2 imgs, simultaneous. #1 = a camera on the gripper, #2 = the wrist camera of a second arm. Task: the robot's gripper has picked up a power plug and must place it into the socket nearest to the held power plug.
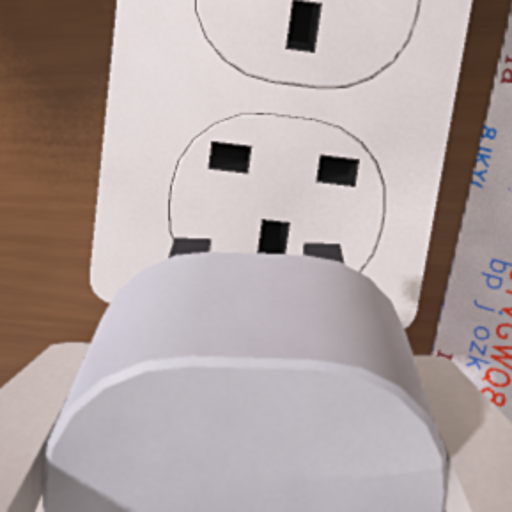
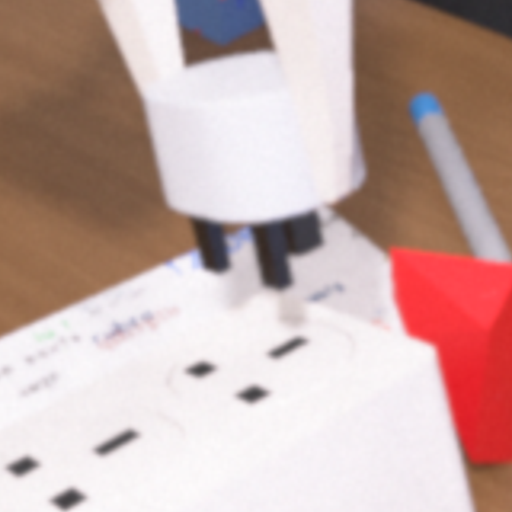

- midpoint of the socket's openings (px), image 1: [277, 208]
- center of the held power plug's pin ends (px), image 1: [254, 299]
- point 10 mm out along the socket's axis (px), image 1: [279, 226]
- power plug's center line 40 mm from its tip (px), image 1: [247, 480]
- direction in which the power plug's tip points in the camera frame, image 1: [-0.03, -0.22, 0.97]
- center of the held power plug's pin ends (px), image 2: [280, 263]
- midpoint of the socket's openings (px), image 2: [260, 362]
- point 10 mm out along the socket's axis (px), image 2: [249, 323]
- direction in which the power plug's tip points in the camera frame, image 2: [0.17, 0.94, 0.31]
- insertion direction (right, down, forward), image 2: [0.22, 0.91, 0.34]
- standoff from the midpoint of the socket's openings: 21 mm
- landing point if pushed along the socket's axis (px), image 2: [303, 346]
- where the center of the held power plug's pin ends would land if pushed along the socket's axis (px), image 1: [255, 252]
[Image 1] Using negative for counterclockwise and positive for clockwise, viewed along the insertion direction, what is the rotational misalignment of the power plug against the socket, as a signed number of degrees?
-5°
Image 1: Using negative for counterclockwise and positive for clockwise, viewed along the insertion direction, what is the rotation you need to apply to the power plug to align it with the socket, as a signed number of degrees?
+5°
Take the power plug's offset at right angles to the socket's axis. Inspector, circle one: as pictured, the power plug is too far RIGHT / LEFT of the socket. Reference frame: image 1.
Left
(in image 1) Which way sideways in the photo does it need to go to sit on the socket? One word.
right
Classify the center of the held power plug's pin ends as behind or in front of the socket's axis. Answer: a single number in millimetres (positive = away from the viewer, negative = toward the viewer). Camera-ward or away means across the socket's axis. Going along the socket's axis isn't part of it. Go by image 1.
9
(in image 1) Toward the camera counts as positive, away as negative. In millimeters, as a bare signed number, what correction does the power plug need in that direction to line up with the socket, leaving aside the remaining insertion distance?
9
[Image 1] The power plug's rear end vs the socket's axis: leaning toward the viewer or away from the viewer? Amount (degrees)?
away, 4°
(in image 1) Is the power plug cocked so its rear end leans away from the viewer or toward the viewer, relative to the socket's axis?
away
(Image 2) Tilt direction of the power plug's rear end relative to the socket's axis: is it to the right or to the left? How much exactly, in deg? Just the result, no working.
right, 4°
